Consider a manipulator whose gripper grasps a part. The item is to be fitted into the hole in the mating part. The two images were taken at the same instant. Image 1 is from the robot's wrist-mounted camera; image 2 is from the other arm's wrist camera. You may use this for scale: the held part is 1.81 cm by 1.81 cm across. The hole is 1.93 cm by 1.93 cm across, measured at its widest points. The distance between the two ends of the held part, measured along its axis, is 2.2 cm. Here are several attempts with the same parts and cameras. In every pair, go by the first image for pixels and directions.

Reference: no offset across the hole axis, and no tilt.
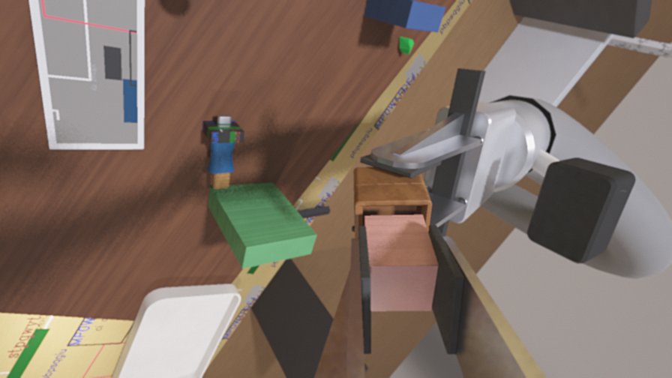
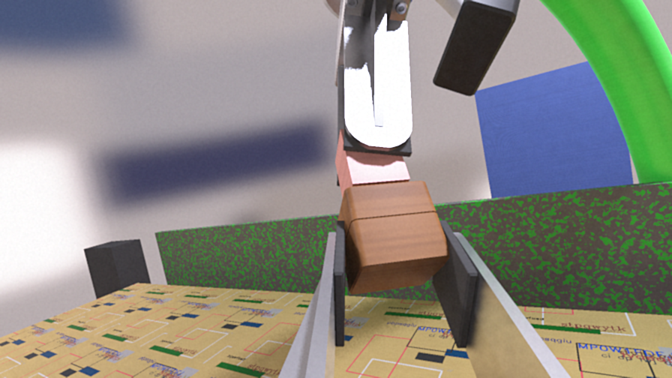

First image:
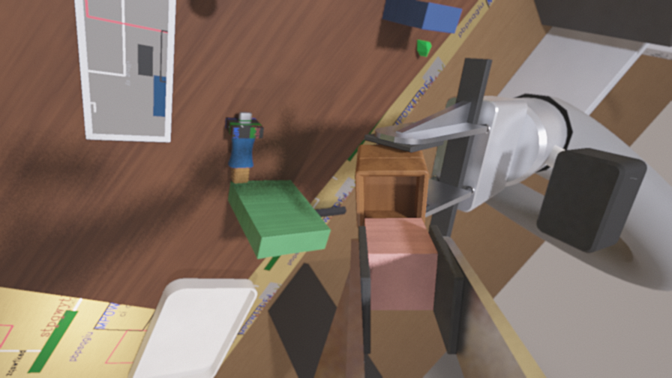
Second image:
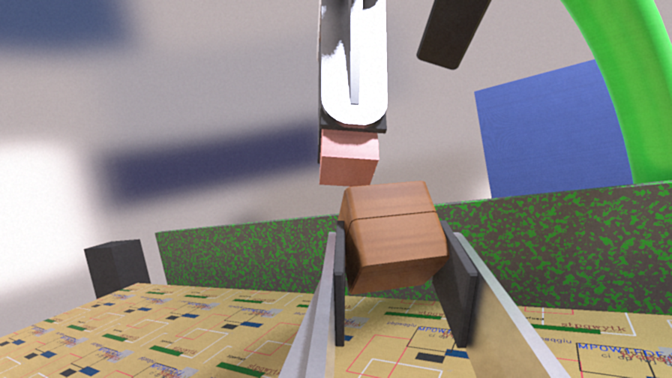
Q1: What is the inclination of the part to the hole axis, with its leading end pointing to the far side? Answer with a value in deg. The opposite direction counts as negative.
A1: 10
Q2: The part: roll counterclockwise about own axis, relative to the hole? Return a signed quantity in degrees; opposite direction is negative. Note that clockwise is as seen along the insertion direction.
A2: -1
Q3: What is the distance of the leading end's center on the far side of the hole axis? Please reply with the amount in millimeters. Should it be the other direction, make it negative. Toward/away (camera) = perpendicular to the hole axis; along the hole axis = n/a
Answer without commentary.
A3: 8
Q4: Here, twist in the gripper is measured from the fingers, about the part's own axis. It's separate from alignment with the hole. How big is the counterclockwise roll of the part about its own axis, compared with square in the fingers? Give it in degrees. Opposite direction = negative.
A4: 0
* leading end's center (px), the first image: (392, 242)
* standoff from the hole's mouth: 13 mm

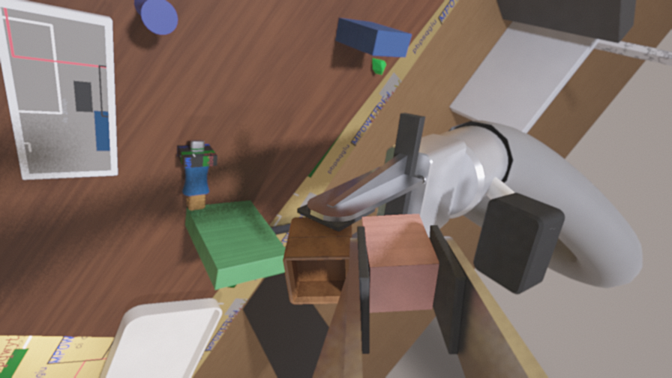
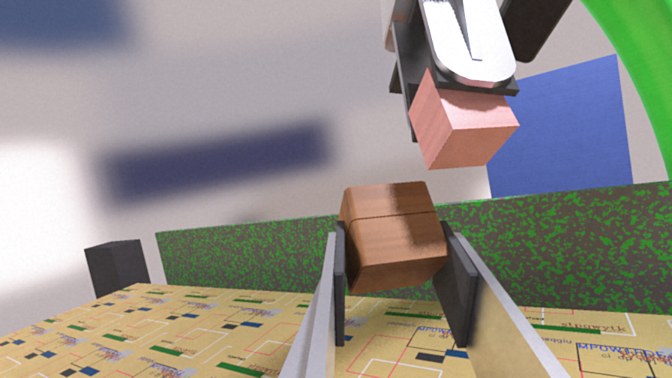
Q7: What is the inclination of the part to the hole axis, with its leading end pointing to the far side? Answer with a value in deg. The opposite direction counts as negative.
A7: 0
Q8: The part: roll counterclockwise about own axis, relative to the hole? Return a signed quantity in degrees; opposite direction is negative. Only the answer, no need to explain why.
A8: 0
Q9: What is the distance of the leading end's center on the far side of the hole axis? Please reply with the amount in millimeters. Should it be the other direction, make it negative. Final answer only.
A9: -21
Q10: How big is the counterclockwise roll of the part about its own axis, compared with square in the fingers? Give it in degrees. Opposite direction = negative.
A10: 0
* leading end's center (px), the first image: (389, 237)
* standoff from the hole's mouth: 1 mm

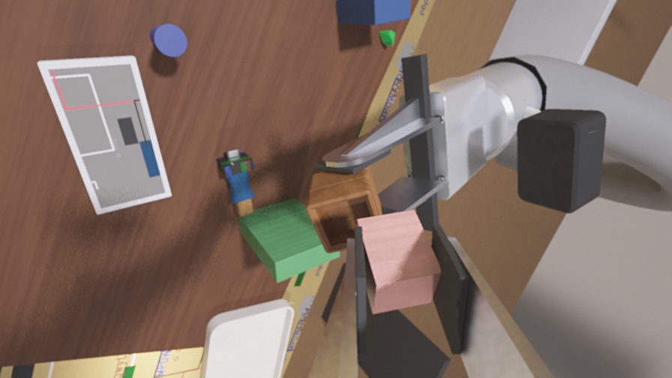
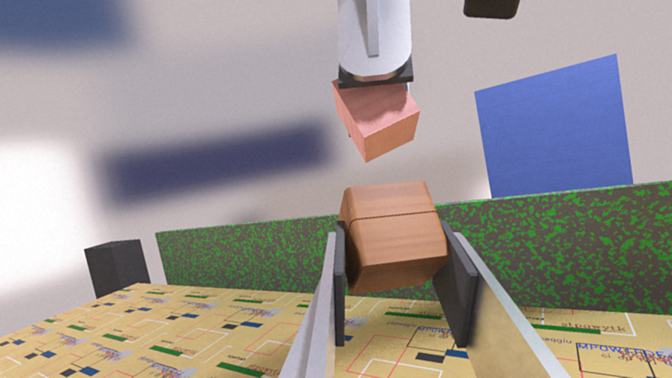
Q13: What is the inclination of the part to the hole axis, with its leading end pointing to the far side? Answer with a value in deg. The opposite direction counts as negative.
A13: -15
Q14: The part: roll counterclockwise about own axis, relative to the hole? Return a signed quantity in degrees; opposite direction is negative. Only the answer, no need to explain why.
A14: -16
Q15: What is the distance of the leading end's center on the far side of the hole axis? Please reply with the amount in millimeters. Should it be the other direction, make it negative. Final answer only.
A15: -8
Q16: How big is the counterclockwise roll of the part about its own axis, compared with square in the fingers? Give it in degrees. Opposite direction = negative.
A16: -2
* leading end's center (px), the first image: (383, 231)
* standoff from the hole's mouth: 15 mm

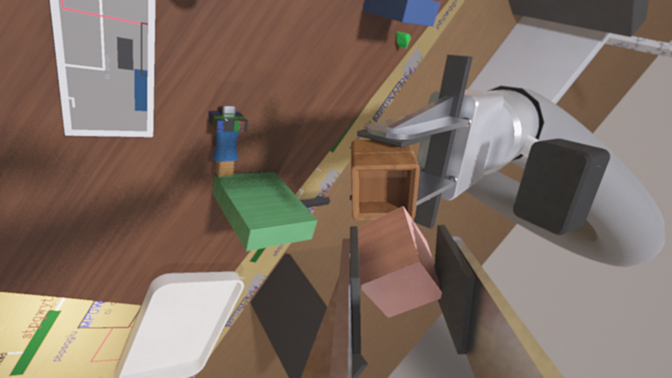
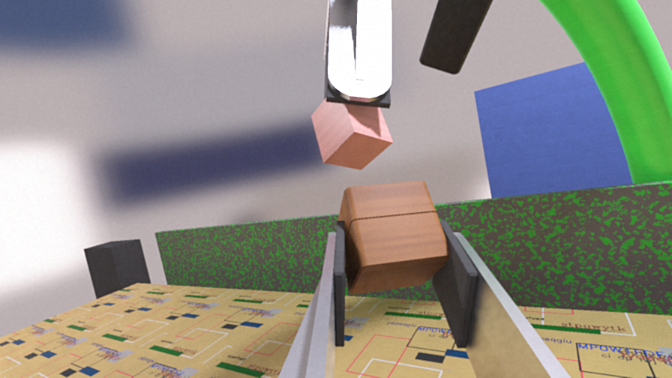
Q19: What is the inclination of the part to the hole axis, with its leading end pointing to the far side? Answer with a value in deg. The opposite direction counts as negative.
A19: -5
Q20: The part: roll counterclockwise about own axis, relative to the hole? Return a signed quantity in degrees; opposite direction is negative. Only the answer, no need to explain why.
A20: 30
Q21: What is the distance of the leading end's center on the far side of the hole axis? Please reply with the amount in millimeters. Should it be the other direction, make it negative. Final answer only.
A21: 2
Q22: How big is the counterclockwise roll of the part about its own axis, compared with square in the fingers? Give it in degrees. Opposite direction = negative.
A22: 29
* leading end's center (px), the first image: (390, 235)
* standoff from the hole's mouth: 21 mm

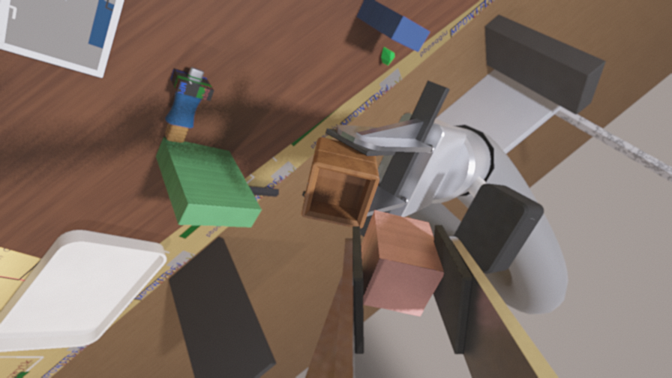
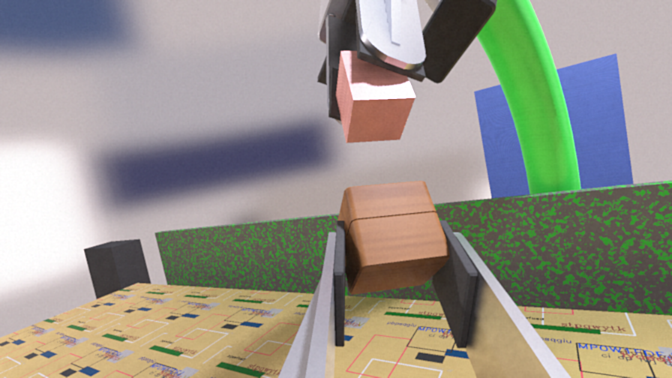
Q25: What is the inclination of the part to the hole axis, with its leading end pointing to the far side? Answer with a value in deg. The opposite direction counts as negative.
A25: 1
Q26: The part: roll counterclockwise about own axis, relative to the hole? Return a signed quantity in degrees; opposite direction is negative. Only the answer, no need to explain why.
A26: -1
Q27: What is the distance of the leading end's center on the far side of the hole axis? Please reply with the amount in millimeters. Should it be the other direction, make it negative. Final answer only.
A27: 5
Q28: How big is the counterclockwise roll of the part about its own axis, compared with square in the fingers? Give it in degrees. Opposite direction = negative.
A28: -17
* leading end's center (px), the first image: (392, 237)
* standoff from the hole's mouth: 18 mm
